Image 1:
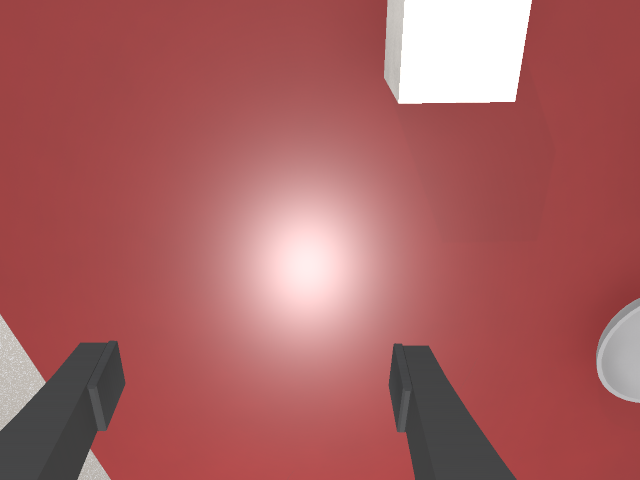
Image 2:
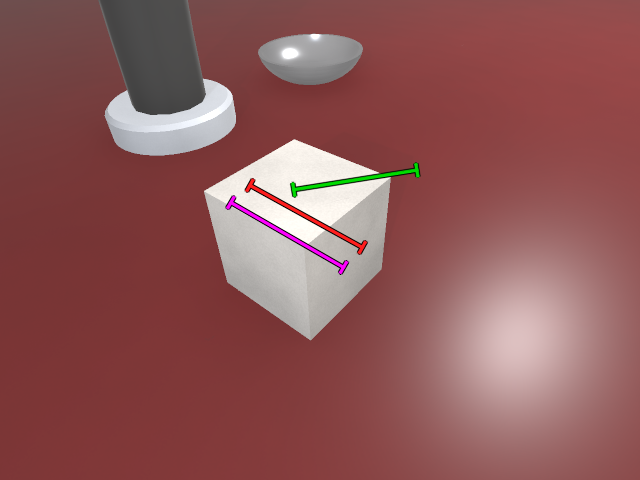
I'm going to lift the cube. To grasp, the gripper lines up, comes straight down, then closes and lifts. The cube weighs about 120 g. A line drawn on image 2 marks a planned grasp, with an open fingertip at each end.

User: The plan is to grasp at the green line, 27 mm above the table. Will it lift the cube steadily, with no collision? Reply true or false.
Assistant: false

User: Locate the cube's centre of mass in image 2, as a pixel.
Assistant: (302, 234)
